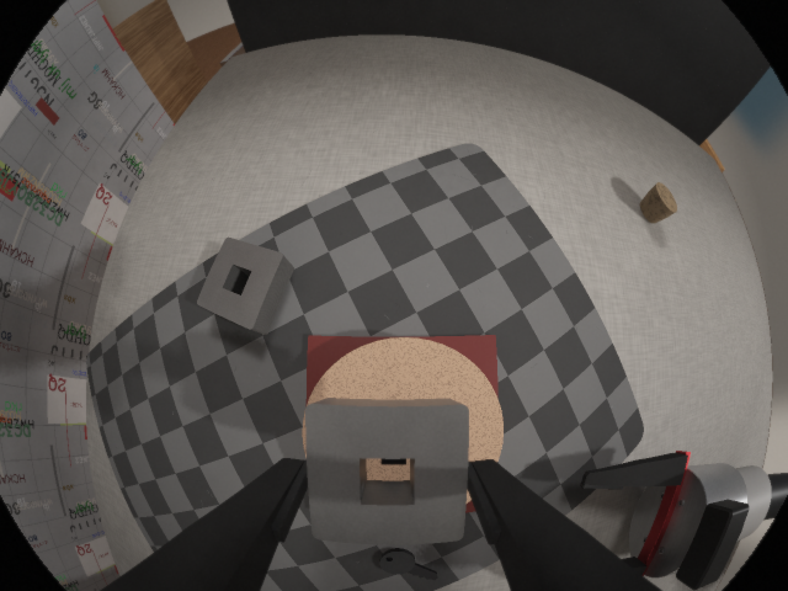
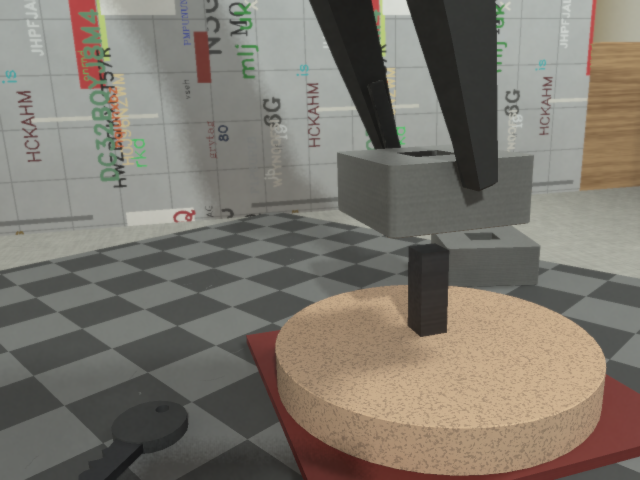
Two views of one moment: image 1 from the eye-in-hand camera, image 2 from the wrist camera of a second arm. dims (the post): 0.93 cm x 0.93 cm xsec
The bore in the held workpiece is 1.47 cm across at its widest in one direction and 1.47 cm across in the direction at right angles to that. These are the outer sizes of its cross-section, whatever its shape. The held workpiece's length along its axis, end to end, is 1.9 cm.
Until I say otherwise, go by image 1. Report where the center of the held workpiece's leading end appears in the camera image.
[388, 461]

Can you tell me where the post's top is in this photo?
[393, 453]

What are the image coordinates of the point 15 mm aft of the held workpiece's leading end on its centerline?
[387, 477]

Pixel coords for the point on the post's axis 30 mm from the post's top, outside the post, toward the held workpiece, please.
[393, 483]

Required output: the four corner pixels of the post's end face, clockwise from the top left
[380, 441], [406, 441], [406, 464], [381, 464]

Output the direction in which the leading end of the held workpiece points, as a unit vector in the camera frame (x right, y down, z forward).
[0.00, 0.27, 0.96]

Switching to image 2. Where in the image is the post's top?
[428, 248]

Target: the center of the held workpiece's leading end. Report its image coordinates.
[426, 215]

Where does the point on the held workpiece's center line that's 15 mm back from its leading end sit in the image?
[427, 167]

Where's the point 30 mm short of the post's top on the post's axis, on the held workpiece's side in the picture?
[430, 152]

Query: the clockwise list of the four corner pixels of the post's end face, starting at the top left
[408, 246], [434, 243], [449, 250], [422, 253]

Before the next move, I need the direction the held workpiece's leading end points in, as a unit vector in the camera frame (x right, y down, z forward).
[0.03, 0.97, 0.25]

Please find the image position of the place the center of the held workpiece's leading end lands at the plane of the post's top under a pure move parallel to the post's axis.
[425, 246]

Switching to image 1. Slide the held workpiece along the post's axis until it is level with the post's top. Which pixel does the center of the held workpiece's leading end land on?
[388, 453]

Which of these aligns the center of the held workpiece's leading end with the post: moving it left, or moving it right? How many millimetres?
right, 2 mm

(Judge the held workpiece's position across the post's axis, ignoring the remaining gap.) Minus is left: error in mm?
-2 mm

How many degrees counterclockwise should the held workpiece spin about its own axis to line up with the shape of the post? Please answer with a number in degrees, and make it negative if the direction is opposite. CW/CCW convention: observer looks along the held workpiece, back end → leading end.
0
